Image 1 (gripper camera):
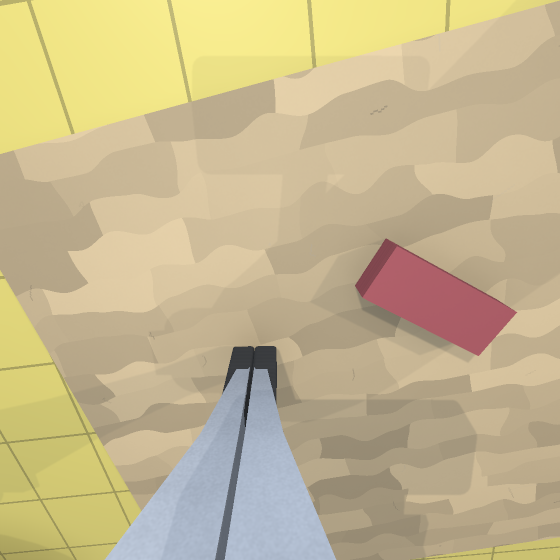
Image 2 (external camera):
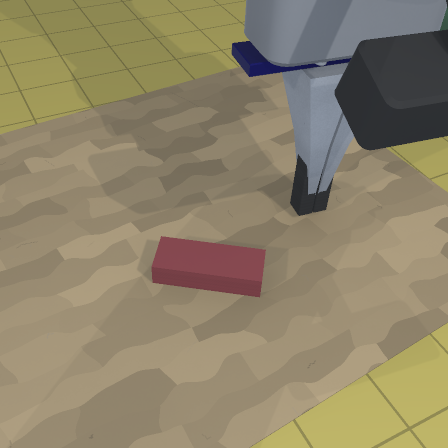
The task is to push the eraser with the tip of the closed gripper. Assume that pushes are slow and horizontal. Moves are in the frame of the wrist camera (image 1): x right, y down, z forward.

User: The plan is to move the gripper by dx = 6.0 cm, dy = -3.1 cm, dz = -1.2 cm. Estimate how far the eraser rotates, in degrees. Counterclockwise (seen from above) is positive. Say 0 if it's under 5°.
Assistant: -39
